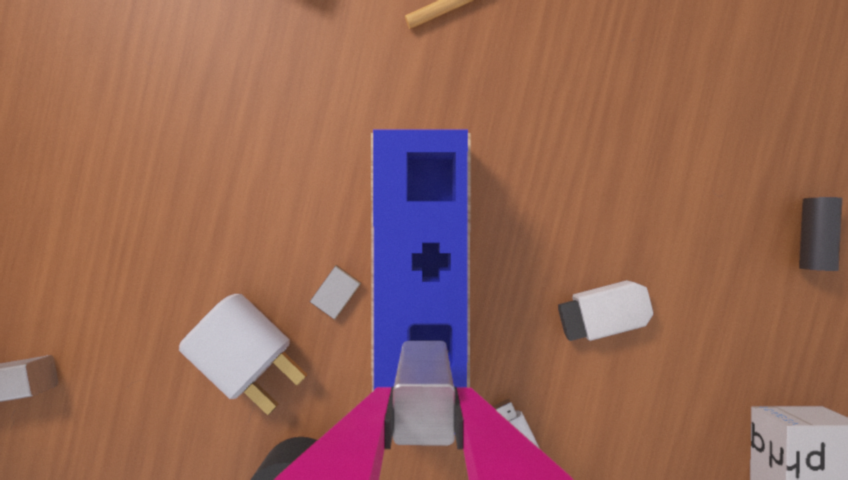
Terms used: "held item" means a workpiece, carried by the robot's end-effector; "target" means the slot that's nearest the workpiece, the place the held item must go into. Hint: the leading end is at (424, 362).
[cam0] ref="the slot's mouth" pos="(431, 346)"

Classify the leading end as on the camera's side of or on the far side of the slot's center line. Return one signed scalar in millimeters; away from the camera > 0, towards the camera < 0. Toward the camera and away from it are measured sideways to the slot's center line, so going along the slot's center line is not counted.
2.4

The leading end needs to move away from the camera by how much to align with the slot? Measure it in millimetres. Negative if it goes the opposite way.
-2.4

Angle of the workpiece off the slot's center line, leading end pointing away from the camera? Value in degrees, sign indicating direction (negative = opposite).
0

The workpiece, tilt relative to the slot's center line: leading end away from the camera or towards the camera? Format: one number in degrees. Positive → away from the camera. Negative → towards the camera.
0

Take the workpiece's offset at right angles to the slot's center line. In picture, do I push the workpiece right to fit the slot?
Yes

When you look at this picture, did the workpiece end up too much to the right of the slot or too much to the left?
left
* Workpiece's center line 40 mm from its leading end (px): (423, 402)
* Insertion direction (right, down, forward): [0.00, -0.02, 1.00]
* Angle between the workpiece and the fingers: 1°
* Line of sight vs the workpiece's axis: 17°
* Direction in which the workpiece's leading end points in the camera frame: [0.00, -0.02, 1.00]
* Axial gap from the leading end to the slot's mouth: 14.7 mm
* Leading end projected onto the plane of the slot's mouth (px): (424, 352)
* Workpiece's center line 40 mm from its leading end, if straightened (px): (424, 402)
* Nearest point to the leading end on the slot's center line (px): (431, 356)
